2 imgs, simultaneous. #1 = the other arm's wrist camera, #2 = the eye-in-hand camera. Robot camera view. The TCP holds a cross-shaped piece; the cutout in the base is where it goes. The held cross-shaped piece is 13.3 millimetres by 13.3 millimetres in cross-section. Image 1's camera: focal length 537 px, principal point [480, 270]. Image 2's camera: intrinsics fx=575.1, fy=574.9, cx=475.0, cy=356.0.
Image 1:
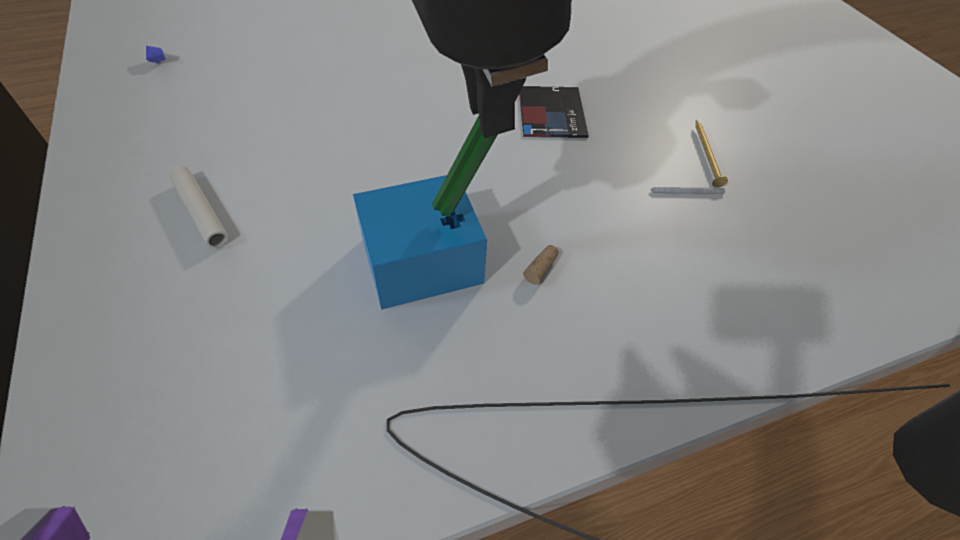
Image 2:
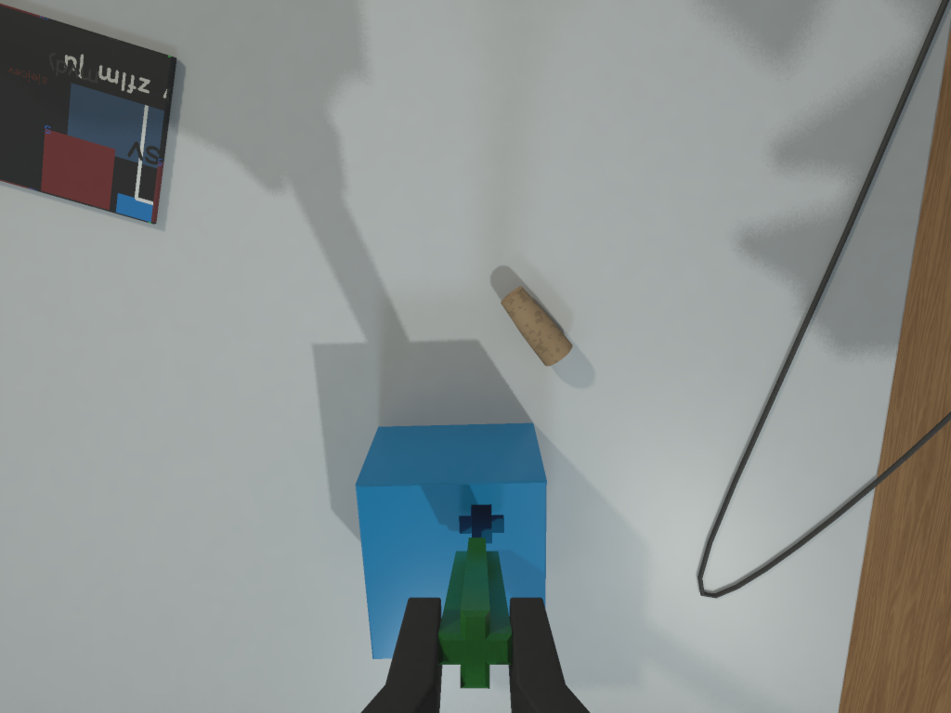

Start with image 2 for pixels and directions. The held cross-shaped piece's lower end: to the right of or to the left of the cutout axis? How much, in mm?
1.5 mm left
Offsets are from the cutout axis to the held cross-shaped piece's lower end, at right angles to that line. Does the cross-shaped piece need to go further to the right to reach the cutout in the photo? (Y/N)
Y
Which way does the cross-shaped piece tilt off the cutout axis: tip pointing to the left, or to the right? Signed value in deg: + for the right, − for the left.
0
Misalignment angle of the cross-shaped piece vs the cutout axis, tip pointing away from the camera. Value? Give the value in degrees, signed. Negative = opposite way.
25
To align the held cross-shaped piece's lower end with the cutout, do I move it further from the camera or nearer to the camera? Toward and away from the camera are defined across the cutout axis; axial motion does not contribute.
nearer
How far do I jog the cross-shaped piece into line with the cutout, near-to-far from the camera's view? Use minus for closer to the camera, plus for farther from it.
-6.3 mm
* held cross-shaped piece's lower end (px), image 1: [441, 209]
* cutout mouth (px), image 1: [452, 219]
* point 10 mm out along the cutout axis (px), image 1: [452, 208]
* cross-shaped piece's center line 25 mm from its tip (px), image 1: [459, 178]
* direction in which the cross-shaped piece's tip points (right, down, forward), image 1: [-0.44, 0.64, 0.63]
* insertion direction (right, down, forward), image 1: [-0.03, 0.60, 0.80]
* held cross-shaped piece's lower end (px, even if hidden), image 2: [477, 559]
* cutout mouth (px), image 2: [481, 524]
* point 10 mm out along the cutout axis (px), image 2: [481, 542]
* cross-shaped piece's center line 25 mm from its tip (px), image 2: [476, 577]
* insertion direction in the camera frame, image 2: [0.00, -0.29, 0.96]
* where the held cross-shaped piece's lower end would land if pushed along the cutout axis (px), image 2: [477, 540]
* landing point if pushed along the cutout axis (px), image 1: [442, 220]
